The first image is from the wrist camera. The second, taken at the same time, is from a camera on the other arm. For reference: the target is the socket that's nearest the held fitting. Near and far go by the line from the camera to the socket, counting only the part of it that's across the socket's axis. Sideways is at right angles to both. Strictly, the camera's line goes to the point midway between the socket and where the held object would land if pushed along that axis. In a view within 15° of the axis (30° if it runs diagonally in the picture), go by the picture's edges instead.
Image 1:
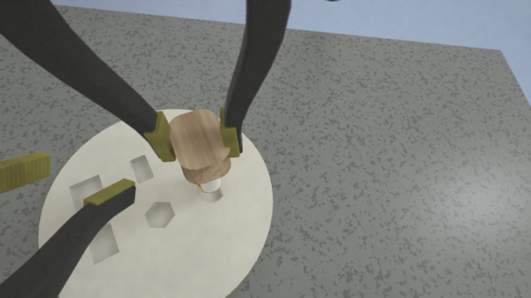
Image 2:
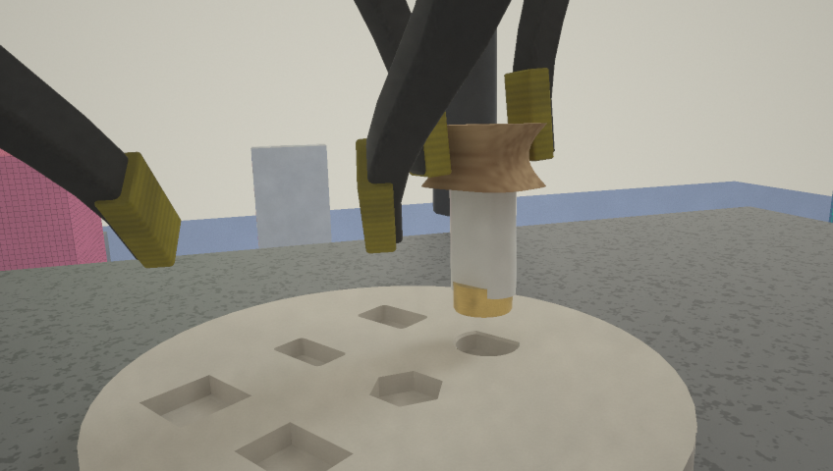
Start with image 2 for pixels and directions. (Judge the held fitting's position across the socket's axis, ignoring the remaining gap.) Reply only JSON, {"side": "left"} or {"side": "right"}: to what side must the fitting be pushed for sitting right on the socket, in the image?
{"side": "right"}
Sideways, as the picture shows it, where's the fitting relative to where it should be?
Too far left
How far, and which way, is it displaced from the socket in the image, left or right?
1.1 mm left
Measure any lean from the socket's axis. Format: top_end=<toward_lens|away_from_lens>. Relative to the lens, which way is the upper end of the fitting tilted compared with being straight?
top_end=away_from_lens
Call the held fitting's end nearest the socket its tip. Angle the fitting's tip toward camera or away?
away
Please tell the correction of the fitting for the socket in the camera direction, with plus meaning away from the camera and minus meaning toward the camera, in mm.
-1.9 mm
